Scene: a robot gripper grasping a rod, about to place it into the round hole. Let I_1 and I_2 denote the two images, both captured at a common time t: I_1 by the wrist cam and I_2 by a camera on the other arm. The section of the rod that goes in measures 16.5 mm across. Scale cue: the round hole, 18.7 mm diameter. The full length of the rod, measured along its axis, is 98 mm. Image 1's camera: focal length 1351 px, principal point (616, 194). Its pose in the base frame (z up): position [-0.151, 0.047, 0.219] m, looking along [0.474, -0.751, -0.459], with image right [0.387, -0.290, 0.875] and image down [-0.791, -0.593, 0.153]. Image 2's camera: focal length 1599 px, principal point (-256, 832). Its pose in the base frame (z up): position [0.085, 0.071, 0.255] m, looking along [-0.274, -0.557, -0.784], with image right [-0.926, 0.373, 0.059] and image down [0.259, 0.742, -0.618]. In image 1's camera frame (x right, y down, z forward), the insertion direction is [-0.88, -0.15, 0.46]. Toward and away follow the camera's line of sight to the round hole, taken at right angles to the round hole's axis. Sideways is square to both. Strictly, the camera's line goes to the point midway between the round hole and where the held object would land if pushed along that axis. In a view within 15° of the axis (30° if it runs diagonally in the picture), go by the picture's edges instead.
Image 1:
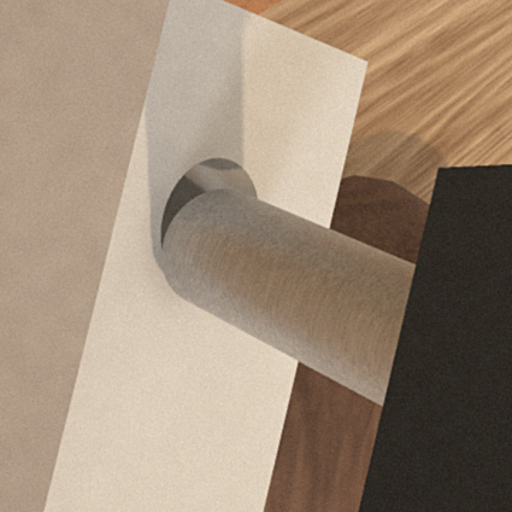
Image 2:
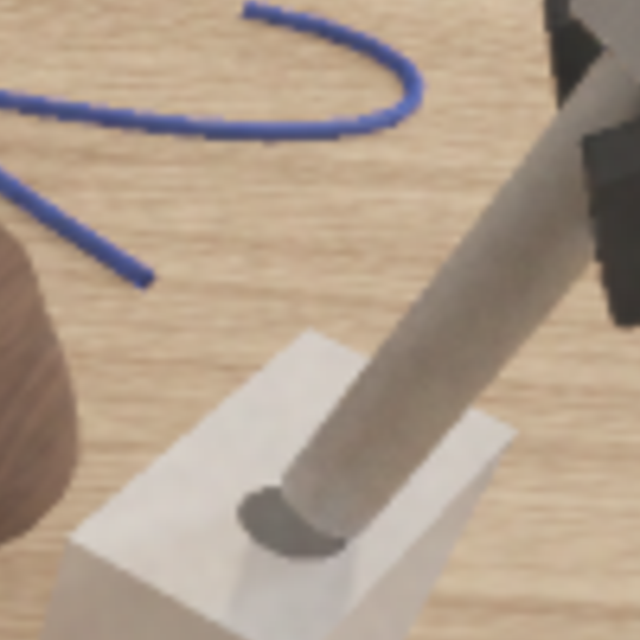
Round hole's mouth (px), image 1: (211, 223)
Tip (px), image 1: (216, 247)
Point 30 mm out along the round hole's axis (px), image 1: (381, 261)
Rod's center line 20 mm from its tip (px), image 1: (301, 287)
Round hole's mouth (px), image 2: (293, 522)
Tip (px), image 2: (324, 501)
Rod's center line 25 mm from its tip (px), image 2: (419, 383)
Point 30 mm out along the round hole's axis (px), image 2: (358, 370)
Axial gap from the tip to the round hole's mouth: 4 mm
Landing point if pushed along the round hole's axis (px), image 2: (315, 521)
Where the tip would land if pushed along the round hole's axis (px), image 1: (193, 241)
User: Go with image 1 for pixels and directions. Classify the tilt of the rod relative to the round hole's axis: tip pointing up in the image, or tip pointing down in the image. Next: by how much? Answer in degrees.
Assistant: 7° up
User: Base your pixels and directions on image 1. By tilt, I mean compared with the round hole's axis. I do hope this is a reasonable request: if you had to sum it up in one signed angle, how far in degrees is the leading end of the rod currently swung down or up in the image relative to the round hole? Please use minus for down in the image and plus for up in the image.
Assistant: +7°
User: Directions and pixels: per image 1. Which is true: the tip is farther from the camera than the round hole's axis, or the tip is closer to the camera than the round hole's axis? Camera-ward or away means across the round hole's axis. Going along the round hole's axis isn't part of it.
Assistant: Closer
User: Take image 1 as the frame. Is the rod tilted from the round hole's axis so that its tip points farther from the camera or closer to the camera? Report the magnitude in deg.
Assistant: 12° farther
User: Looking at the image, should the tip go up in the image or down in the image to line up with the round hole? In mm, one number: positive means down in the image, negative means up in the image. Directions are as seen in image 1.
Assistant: -3
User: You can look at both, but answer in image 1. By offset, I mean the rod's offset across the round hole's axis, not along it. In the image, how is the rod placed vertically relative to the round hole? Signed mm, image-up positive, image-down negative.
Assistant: -3 mm
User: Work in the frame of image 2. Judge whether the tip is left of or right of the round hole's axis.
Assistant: Right
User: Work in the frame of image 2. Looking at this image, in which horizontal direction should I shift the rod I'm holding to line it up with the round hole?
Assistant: To the left.
